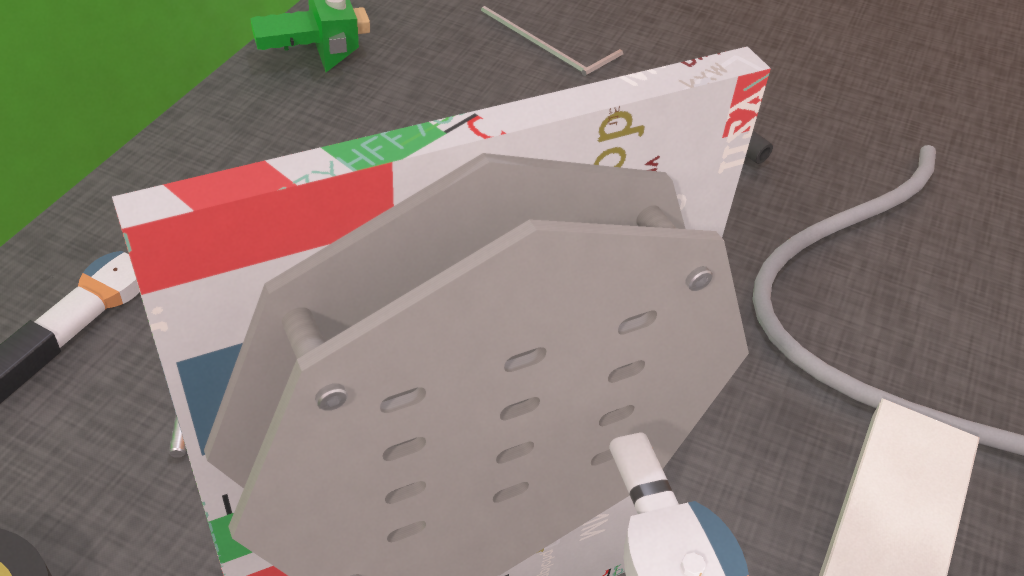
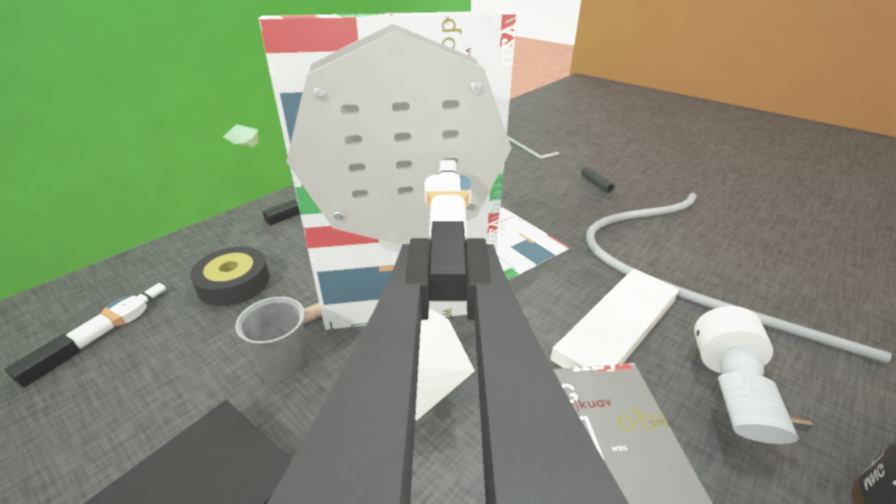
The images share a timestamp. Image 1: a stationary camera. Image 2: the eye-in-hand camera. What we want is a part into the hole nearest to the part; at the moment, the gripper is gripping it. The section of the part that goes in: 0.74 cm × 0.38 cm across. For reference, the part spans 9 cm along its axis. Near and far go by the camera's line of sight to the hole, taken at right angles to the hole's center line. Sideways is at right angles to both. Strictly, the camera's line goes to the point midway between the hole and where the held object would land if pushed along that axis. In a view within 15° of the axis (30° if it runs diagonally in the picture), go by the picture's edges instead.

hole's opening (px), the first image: (616, 415)
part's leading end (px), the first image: (627, 440)
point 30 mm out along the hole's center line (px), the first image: (700, 542)
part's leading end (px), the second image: (448, 164)
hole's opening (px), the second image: (450, 162)
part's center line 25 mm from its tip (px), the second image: (448, 188)
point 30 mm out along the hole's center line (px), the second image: (461, 191)
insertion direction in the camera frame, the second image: [-0.16, -0.58, 0.80]
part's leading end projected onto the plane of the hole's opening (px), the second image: (445, 157)
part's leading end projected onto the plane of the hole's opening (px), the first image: (608, 411)
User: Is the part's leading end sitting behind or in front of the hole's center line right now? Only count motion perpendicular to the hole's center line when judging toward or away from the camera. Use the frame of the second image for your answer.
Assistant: in front
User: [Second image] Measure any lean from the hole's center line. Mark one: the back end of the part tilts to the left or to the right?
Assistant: left
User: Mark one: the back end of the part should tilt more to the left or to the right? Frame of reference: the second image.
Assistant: right
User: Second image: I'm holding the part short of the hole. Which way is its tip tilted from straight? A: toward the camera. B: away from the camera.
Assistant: B
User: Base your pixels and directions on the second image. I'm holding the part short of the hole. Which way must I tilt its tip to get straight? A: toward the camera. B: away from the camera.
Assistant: A
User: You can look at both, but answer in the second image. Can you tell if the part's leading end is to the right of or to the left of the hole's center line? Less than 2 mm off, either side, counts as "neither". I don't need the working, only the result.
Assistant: neither
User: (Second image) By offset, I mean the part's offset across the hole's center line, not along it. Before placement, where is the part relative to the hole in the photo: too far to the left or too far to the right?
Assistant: It's too far to the left.
